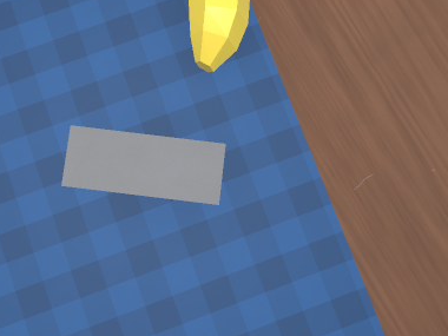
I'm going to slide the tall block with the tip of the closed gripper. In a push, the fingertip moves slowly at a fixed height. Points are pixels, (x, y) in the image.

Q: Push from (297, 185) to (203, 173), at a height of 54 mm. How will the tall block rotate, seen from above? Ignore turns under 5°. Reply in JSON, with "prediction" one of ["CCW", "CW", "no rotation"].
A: {"prediction": "no rotation"}

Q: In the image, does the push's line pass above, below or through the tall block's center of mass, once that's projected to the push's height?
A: Through it

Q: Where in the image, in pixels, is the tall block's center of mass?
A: (151, 169)

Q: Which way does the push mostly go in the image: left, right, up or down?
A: left
